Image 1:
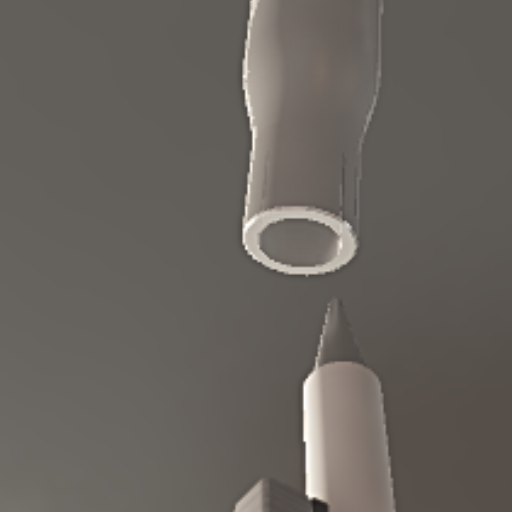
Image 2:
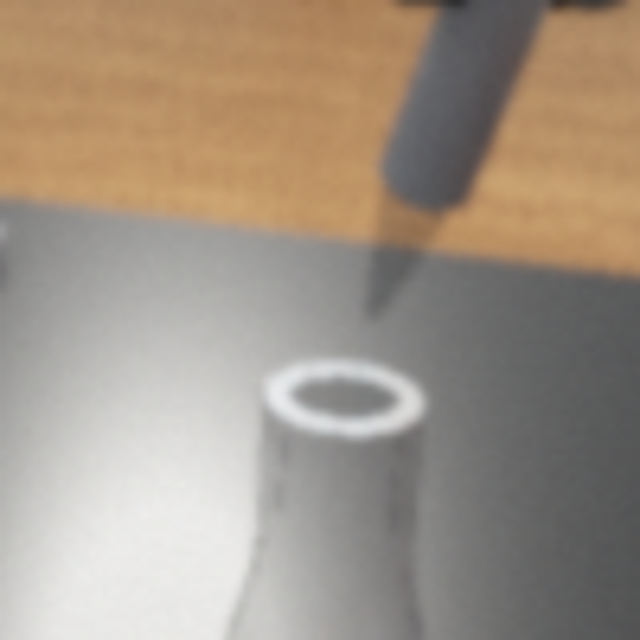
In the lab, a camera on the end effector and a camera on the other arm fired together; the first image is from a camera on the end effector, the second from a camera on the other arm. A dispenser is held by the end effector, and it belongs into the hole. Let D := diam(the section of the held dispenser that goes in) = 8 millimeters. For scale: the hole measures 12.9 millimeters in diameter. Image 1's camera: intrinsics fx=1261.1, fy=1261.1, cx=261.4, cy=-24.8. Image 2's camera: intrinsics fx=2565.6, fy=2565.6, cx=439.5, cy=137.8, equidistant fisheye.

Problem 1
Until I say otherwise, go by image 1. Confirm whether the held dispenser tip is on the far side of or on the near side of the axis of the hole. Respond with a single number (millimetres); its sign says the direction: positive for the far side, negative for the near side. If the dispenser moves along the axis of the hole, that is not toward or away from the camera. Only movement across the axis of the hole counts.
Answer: -4.8
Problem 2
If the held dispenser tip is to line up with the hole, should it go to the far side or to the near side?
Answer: Far side
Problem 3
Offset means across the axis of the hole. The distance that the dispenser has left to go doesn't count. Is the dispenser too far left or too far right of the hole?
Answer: right
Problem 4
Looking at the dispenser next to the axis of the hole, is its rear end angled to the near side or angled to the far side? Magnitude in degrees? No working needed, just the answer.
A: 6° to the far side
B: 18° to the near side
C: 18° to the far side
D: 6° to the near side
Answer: B
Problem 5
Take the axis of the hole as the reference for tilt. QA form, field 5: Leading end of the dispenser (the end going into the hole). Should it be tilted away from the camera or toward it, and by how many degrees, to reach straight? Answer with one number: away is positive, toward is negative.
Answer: -18°
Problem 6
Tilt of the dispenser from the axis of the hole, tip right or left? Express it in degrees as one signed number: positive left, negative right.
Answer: 4
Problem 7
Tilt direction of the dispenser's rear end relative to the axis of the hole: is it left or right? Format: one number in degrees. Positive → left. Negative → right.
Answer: -4
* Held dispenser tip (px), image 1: [335, 301]
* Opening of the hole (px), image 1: [299, 243]
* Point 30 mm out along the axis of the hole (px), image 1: [286, 427]
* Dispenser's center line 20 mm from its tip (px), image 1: [343, 405]
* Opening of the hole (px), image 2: [344, 397]
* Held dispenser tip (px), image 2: [370, 316]
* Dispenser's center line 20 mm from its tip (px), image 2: [431, 162]
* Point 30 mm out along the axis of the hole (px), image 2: [365, 139]
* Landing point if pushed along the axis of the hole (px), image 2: [361, 426]
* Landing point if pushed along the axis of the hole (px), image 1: [338, 227]
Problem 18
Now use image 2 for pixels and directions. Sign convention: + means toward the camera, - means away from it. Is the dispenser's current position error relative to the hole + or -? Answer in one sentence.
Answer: The error is +.
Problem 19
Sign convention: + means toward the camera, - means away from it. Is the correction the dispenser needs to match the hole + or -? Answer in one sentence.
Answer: The correction is -.
